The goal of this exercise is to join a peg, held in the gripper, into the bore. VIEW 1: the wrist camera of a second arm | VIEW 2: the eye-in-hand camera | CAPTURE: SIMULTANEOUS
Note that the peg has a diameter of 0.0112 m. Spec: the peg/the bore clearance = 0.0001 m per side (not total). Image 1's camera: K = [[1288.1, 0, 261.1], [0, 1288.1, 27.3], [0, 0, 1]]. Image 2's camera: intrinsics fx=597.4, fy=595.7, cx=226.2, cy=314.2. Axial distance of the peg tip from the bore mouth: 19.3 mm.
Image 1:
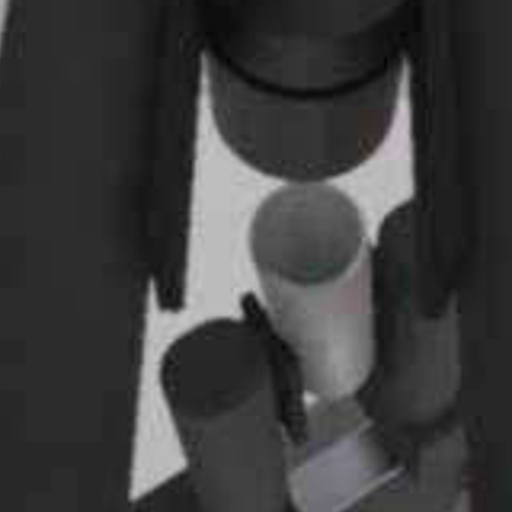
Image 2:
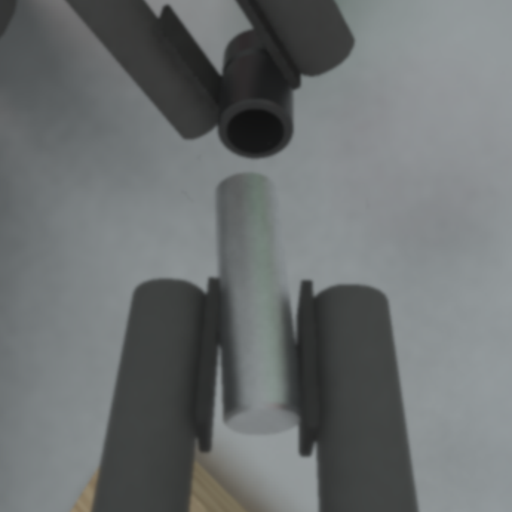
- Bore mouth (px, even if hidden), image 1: (302, 99)
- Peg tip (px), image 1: (307, 233)
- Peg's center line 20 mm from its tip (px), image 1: (318, 297)
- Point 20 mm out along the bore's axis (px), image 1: (298, 200)
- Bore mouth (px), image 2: (255, 132)
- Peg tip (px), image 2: (245, 193)
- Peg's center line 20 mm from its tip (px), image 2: (253, 287)
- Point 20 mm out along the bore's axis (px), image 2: (252, 209)
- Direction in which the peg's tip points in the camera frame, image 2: [-0.04, -0.85, 0.52]
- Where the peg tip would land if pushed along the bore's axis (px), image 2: (249, 117)
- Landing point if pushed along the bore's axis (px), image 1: (313, 139)
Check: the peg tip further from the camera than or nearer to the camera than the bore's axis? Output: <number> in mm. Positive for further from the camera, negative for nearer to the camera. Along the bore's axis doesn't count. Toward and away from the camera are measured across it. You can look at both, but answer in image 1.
-3.6
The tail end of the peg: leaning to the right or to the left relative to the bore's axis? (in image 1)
Right
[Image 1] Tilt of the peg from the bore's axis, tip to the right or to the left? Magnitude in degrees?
4.4 degrees left
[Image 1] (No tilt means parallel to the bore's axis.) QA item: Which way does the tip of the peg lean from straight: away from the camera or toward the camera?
The tip leans 2.9° toward the camera.
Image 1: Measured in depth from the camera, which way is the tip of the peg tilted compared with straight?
Toward the camera
